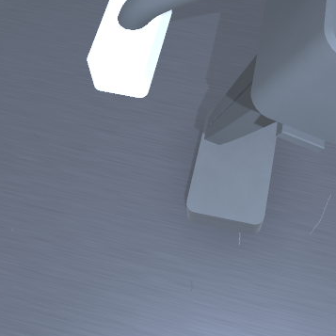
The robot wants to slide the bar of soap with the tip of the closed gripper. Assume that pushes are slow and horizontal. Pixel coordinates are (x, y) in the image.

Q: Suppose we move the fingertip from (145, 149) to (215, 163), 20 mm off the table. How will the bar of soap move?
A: It slides along with almost no turn.
